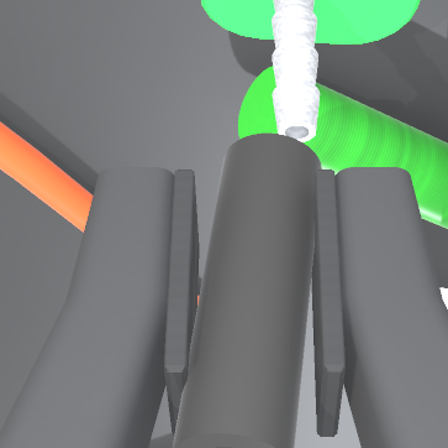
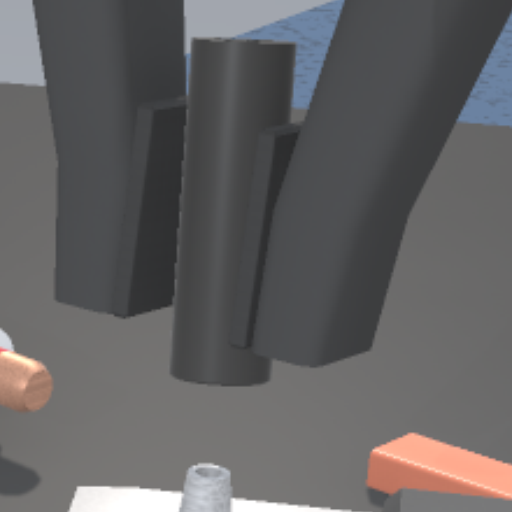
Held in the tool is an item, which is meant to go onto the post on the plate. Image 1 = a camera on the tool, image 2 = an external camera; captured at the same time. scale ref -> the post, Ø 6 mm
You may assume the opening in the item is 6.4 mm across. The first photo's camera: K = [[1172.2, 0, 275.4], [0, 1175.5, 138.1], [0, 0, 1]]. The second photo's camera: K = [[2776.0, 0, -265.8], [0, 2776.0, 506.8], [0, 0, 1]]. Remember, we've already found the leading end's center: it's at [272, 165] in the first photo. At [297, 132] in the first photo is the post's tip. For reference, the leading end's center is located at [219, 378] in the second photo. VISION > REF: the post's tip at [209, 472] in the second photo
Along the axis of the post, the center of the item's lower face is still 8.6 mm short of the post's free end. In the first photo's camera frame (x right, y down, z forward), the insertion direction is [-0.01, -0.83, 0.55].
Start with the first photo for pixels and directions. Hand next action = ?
Swing the item's tail end 6 deg right and 10 deg farther from the camera, pivoting on its leading end. Shift the item 2.9 mm right and 6.1 mm farther from the camera. Then push it straight on.
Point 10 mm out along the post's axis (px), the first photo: [298, 203]
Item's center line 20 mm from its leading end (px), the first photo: [252, 310]
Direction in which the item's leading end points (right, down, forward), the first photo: [0.10, -0.73, 0.68]
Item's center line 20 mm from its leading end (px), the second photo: [232, 198]
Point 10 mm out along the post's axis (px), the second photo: [216, 387]
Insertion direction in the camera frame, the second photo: [-0.02, 0.92, 0.39]
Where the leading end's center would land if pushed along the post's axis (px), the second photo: [213, 449]
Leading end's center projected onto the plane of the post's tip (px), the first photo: [272, 103]

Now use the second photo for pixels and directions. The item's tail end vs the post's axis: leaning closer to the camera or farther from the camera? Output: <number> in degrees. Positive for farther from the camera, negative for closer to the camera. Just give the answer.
11
